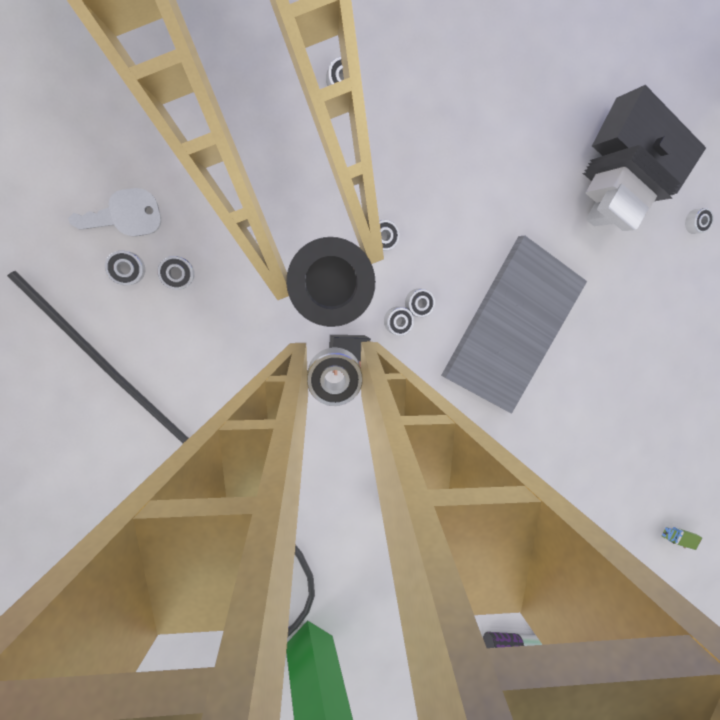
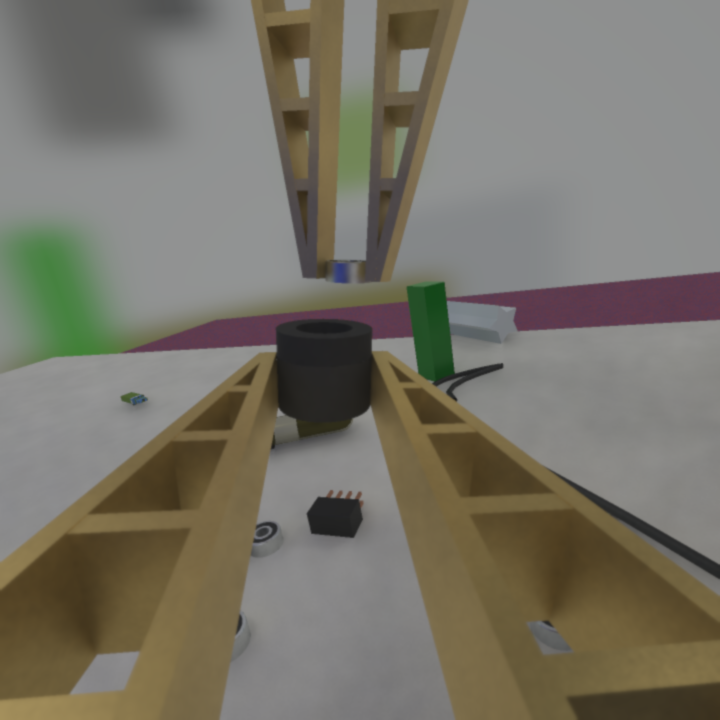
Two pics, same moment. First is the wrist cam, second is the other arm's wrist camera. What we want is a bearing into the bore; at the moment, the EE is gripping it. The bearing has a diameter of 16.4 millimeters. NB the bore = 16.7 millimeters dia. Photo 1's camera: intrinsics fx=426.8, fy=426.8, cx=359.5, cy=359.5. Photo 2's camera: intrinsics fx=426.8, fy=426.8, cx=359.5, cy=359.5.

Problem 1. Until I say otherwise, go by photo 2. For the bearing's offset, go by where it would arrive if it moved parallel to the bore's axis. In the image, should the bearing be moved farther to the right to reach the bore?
No

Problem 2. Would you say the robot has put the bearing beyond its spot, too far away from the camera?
Yes
